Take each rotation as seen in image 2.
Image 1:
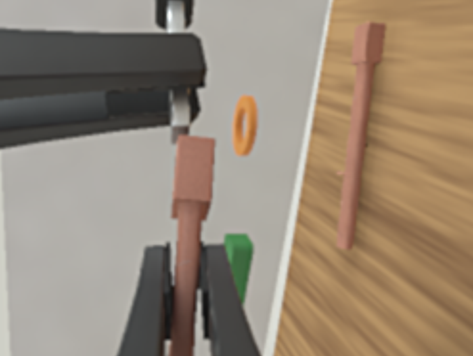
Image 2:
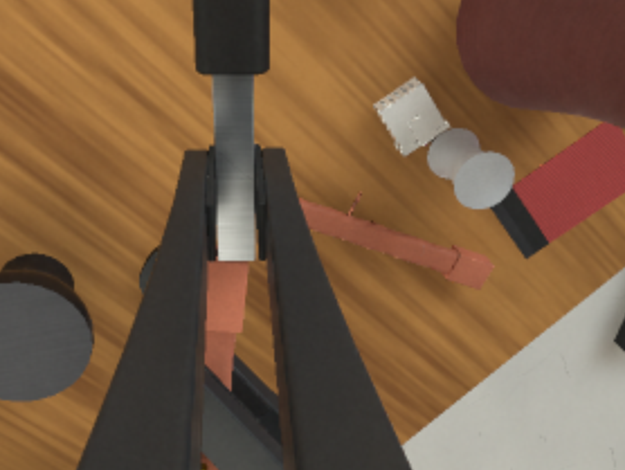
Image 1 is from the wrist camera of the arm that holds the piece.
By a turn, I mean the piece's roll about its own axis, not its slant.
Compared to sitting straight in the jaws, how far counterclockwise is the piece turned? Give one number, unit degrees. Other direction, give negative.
5
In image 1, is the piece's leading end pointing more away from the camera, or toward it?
away
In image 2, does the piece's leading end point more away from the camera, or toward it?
toward
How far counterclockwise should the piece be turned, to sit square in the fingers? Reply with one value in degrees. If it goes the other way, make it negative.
-5
